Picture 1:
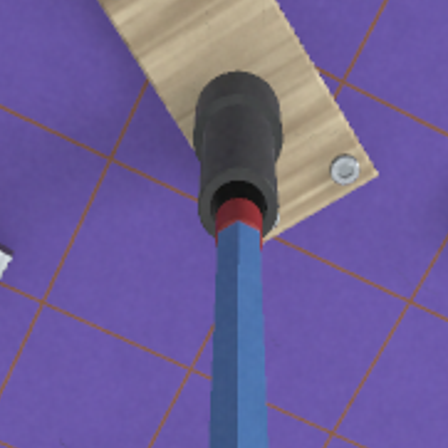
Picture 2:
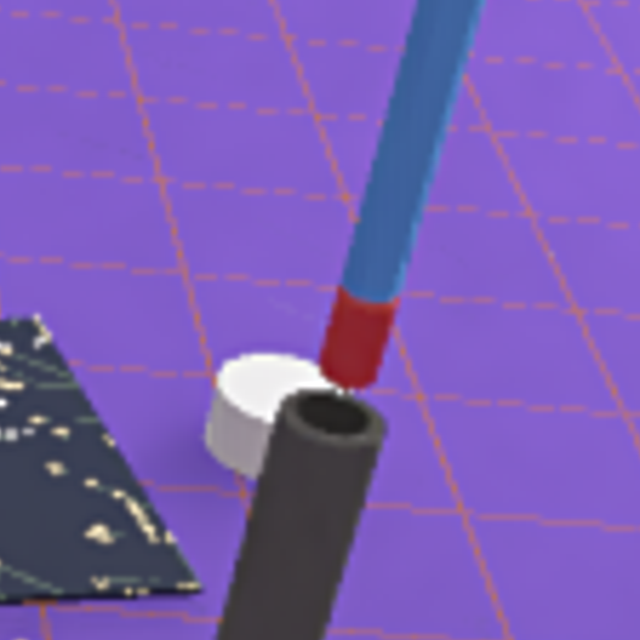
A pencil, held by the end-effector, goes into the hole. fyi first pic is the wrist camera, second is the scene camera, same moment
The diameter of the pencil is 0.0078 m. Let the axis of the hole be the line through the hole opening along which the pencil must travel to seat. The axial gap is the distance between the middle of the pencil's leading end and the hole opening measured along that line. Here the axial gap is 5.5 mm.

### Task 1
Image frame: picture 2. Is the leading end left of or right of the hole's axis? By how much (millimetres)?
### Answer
0.2 mm right
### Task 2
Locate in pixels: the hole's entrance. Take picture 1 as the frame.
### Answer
(238, 207)
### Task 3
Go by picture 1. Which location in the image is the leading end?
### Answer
(239, 218)
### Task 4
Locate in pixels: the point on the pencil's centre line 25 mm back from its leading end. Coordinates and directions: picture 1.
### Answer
(238, 269)
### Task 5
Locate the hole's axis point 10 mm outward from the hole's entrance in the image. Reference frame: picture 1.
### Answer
(238, 226)
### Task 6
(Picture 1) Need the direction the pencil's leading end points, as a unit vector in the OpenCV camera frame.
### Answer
[0.00, -0.43, 0.90]
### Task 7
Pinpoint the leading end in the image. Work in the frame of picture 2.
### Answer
(344, 378)
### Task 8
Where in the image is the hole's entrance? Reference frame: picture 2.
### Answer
(332, 415)
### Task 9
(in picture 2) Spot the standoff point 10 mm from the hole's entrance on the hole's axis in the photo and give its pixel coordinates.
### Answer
(352, 347)
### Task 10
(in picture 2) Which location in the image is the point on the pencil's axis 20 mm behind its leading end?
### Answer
(384, 237)
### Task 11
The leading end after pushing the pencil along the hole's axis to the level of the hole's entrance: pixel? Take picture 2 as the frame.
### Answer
(334, 415)
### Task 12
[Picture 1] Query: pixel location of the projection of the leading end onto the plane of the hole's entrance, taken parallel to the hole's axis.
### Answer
(238, 208)
